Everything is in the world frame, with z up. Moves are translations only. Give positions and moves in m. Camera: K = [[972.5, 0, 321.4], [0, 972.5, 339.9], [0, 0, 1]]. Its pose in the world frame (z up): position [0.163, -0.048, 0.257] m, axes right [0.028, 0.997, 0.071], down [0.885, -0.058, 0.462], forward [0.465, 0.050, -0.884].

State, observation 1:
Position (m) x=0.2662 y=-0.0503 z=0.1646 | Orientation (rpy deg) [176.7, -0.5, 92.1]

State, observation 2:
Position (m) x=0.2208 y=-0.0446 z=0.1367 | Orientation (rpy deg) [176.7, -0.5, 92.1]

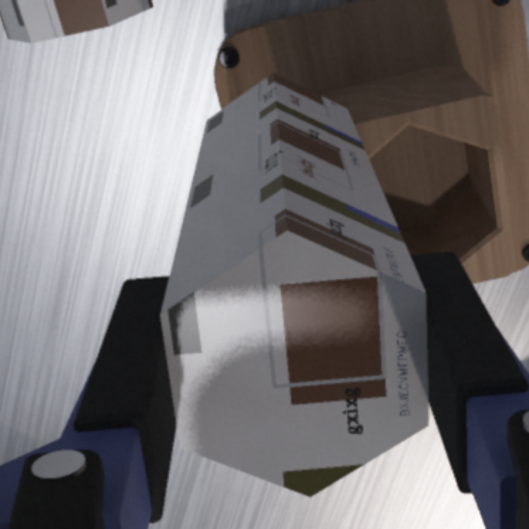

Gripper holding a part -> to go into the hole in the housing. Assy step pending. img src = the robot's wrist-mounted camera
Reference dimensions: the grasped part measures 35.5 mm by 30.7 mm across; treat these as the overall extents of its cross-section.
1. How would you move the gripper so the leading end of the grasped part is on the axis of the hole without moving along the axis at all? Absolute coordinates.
x=0.2375 y=-0.0113 z=0.1367
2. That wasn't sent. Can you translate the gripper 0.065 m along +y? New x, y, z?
x=0.2208 y=0.0204 z=0.1367
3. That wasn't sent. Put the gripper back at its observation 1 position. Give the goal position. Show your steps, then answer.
Now at x=0.2208 y=-0.0446 z=0.1367
Move by x=0.0454 y=-0.0057 z=0.0279
x: 0.2208 + 0.0454 = 0.2662
y: -0.0446 - 0.0057 = -0.0503
z: 0.1367 + 0.0279 = 0.1646
Answer: x=0.2662 y=-0.0503 z=0.1646
